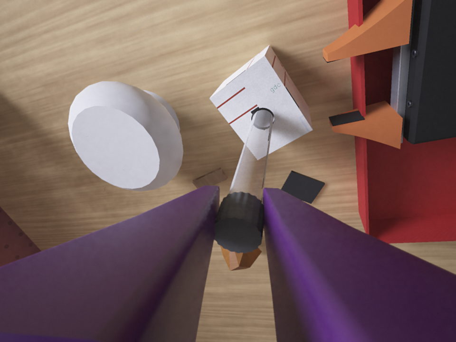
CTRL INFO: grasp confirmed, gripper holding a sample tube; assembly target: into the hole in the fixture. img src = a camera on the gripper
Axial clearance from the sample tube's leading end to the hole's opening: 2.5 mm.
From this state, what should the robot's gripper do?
It's lined up and straight, so slide it straight in.
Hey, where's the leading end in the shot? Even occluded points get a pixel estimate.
(262,119)
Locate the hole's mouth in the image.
(262,118)
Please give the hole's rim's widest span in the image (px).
23
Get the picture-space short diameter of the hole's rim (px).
22
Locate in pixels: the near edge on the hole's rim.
(265,107)
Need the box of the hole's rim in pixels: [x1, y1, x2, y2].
[251, 107, 274, 129]
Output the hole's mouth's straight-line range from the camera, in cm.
19.8 cm
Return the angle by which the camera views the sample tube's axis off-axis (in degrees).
22
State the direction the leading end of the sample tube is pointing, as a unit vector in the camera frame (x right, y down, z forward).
[0.20, -0.54, 0.82]
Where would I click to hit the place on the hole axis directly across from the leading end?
(262,120)
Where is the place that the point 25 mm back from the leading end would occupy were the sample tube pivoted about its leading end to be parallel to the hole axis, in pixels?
(259,133)
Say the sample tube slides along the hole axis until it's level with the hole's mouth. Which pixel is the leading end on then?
(263,118)
